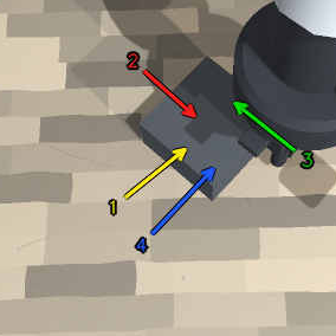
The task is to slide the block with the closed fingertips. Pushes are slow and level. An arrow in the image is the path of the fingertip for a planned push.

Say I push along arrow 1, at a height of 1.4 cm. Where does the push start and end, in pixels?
From (126, 196) to (184, 149)

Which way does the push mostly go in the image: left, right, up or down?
right

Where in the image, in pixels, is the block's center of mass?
(209, 128)

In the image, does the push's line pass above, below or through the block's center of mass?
Through it

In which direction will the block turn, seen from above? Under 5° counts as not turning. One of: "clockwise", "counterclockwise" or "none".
none
